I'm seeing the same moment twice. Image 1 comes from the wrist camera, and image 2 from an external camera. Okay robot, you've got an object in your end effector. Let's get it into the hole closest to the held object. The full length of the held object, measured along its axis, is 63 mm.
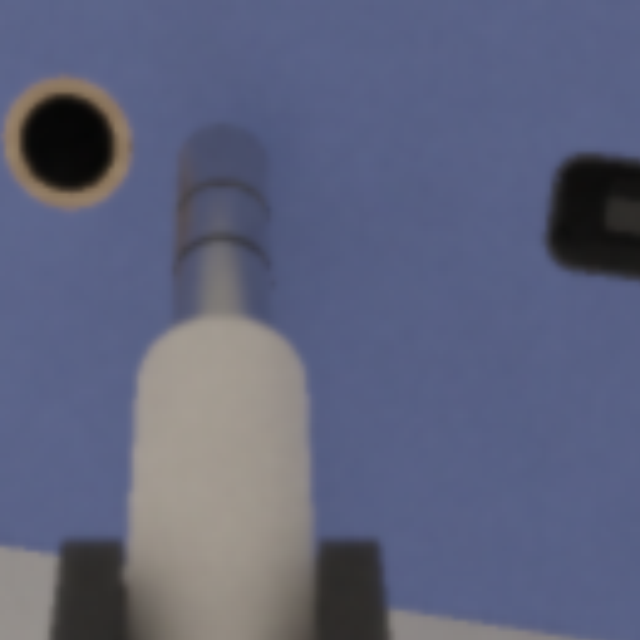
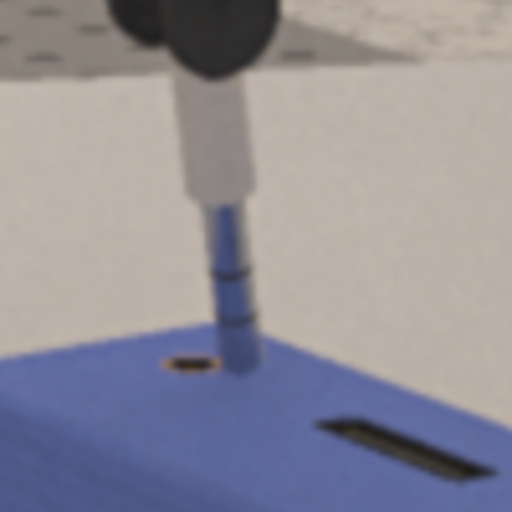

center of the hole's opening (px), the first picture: (67, 143)
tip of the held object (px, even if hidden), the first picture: (222, 159)
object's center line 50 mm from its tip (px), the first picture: (221, 585)
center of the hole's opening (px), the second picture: (192, 364)
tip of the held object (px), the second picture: (242, 366)
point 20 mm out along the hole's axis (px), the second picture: (190, 228)
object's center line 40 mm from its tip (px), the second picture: (213, 124)
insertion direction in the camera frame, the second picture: [0.02, 1.00, 0.09]
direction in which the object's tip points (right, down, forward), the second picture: [0.14, 0.90, 0.41]
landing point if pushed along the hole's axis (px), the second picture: (242, 381)
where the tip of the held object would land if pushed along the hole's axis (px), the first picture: (228, 153)
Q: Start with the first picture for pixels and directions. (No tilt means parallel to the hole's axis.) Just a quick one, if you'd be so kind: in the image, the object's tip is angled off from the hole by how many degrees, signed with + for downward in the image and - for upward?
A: -15.9°
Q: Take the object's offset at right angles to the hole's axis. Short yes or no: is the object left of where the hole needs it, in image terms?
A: No
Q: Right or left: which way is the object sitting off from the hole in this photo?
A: right
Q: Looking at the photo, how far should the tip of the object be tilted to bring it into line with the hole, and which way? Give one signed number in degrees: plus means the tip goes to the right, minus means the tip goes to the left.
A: 11.4°
